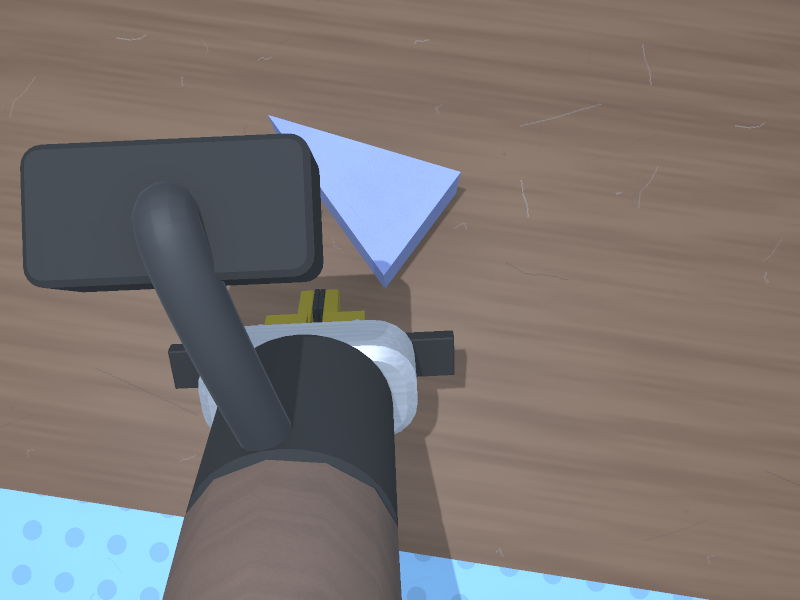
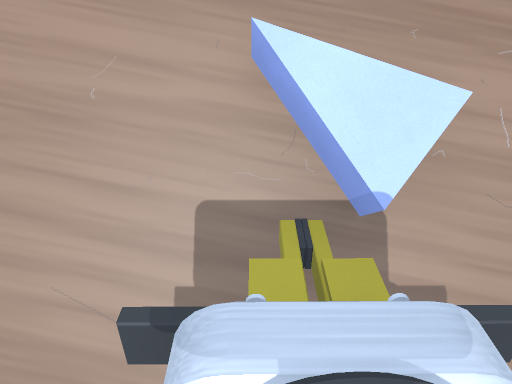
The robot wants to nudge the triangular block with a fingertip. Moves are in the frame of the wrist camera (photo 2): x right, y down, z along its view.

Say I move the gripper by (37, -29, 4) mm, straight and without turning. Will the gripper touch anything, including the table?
Yes.

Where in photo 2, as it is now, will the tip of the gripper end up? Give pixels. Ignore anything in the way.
(394, 153)

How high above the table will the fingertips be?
14 mm

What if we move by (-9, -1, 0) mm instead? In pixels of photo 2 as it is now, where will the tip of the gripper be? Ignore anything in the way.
(276, 226)
